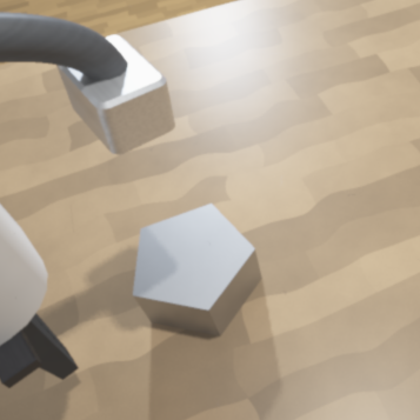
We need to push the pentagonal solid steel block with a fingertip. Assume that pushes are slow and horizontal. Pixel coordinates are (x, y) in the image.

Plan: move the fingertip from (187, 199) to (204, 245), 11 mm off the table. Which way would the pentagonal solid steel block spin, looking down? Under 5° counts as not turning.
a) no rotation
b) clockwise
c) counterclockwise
b
